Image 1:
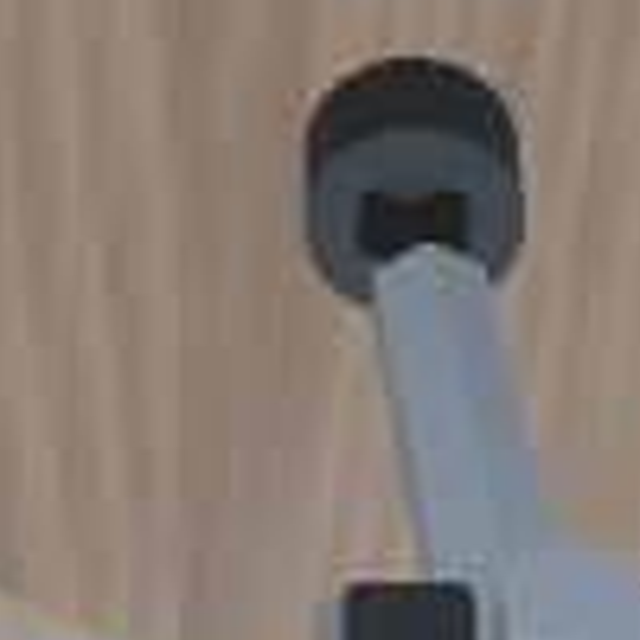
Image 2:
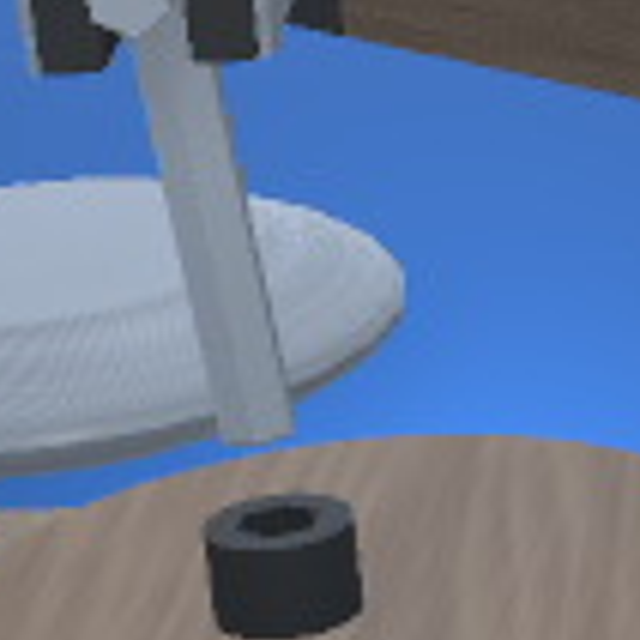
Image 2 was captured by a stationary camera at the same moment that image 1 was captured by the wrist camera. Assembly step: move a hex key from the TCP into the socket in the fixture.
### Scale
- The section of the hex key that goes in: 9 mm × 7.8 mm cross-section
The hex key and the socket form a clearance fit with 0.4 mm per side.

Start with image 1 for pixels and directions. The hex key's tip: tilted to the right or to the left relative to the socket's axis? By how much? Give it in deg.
6° left
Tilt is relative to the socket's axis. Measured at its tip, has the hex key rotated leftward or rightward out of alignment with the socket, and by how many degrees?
Leftward, 6°
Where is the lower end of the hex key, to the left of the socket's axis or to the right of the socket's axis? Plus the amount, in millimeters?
0.7 mm right
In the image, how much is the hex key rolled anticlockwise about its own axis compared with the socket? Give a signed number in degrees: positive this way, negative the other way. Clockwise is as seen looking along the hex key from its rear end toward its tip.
5
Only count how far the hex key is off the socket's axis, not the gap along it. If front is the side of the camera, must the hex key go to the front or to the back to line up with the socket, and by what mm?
To the back, 1.4 mm.
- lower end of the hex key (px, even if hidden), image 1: (426, 290)
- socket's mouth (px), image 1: (414, 225)
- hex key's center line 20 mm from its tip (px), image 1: (467, 465)
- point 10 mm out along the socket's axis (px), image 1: (417, 300)
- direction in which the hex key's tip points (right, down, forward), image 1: [-0.10, -0.50, 0.86]
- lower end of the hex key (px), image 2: (260, 435)
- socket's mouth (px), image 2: (278, 521)
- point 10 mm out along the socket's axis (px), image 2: (267, 436)
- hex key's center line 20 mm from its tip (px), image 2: (220, 262)
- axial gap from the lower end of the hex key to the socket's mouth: 10.7 mm
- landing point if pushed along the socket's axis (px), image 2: (271, 526)
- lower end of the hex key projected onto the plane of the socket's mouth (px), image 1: (422, 209)
